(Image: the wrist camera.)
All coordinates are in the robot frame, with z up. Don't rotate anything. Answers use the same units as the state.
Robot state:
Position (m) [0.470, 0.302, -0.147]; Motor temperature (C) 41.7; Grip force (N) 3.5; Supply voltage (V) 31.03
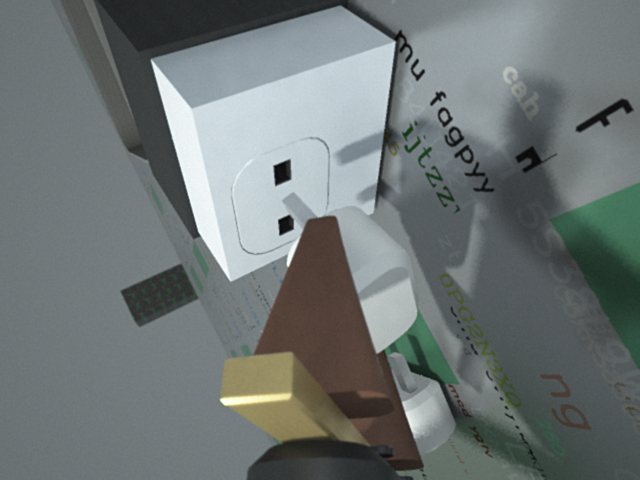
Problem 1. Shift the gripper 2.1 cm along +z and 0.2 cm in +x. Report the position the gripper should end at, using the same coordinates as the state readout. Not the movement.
[0.472, 0.302, -0.126]
